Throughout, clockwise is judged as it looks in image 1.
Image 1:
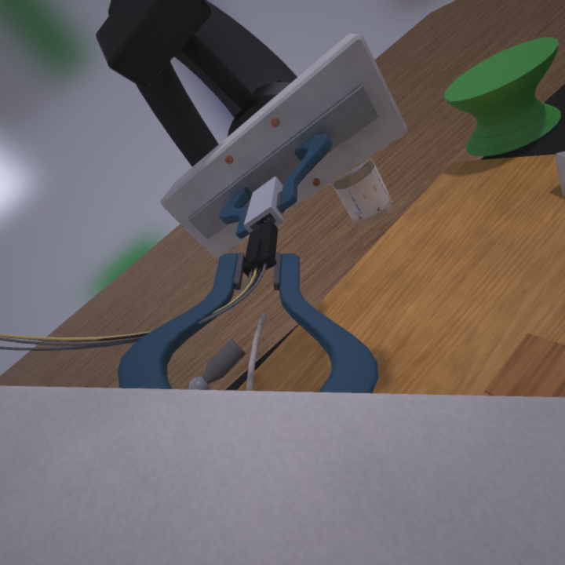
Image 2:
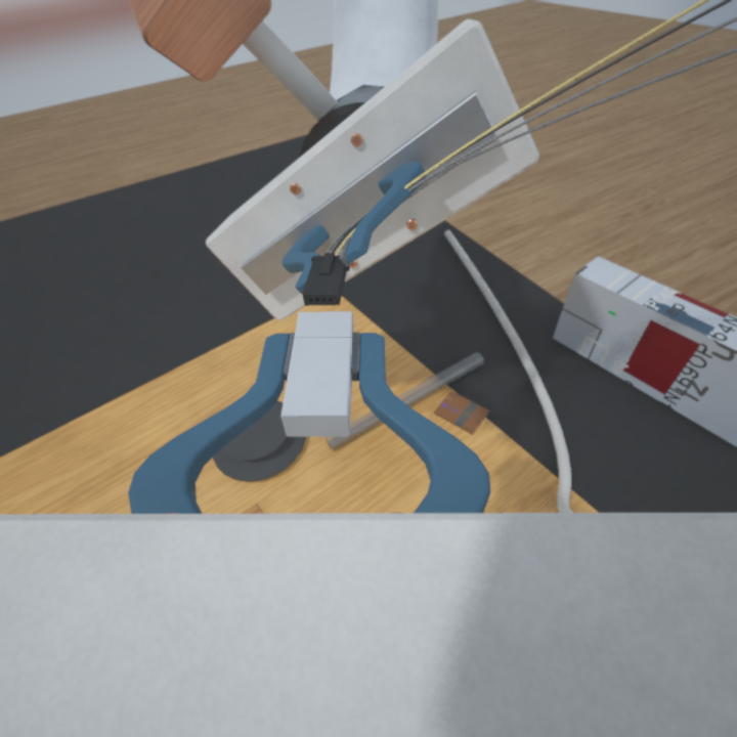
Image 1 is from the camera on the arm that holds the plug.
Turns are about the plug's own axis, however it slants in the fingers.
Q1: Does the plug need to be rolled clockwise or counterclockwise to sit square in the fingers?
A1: clockwise
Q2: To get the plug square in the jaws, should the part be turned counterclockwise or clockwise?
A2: clockwise
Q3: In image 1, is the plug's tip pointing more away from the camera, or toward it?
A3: away
